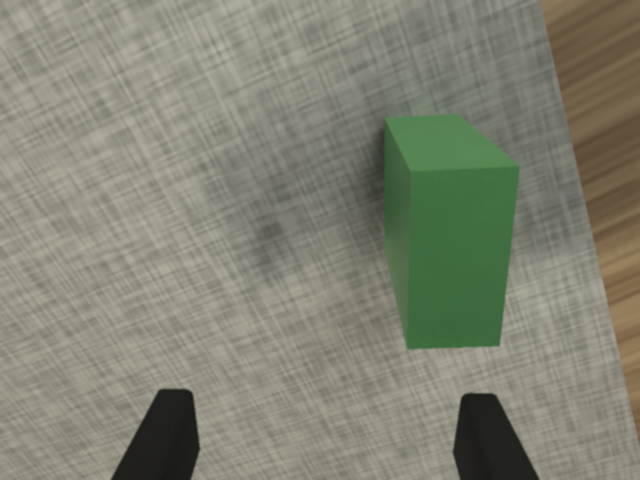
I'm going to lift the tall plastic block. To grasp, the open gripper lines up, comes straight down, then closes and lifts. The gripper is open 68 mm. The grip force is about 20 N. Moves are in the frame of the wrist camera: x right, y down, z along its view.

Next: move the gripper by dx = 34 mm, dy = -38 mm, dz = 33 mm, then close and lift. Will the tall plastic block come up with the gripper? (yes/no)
yes

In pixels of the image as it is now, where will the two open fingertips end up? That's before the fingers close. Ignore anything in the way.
(324, 270) and (533, 272)

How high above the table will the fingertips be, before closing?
22 mm
